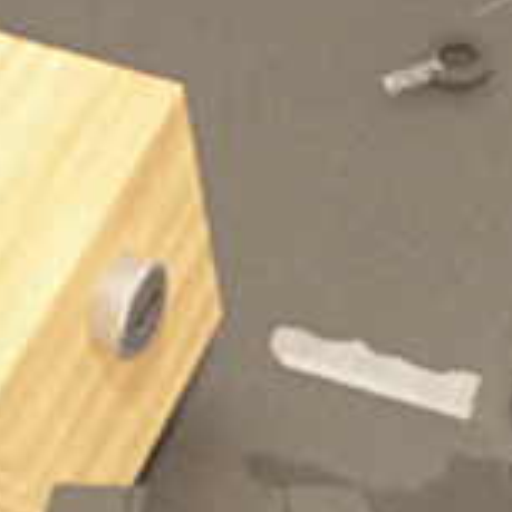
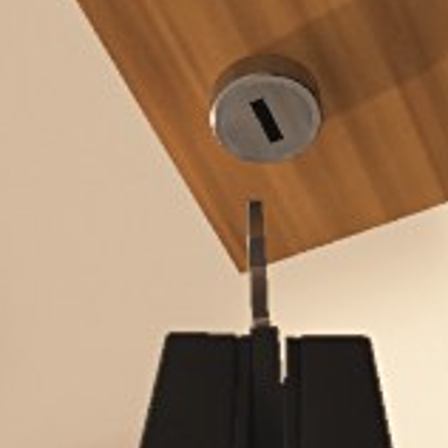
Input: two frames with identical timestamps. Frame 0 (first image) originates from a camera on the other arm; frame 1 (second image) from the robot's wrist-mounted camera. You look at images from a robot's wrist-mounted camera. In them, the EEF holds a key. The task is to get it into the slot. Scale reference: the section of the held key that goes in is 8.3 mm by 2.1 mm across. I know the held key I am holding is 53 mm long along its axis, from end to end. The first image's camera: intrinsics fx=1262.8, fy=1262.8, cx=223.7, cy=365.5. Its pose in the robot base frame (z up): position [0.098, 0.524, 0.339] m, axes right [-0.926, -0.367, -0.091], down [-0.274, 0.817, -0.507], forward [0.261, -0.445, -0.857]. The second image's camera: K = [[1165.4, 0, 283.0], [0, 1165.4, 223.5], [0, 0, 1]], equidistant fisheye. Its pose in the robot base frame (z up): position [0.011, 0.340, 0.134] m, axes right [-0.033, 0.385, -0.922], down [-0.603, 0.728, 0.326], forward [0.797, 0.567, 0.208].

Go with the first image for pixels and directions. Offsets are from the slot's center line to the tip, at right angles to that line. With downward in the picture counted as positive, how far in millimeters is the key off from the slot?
-2.7 mm
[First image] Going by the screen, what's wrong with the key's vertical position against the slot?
It's high
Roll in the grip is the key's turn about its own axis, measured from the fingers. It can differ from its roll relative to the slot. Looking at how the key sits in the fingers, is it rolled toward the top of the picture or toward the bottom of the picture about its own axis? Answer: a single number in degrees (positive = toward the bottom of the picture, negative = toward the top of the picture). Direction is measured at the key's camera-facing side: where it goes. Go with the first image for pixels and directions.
0
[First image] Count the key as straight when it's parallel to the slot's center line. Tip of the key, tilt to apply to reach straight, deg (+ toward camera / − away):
-2°
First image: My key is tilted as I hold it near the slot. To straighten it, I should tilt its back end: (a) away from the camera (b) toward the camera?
b
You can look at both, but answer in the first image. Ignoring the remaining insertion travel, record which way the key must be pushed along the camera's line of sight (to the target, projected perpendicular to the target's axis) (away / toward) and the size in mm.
Away, 1.1 mm
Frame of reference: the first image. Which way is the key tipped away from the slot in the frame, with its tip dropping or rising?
dropping
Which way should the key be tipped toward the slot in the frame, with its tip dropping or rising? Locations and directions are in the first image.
rising
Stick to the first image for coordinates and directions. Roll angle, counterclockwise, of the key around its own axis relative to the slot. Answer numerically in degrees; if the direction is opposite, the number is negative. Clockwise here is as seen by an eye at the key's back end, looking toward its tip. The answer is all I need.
-24
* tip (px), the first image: [273, 338]
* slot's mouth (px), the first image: [145, 312]
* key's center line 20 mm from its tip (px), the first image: [396, 374]
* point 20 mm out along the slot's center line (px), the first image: [258, 350]
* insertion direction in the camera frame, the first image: [-0.91, -0.32, 0.28]
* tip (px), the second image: [254, 205]
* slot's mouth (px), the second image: [266, 120]
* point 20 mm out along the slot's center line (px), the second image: [272, 200]
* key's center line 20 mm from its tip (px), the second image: [258, 296]
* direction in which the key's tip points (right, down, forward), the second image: [-0.05, -0.60, 0.80]
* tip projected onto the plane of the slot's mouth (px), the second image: [249, 116]
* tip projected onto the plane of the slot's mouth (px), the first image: [148, 295]
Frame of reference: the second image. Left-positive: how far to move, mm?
-2.7 mm
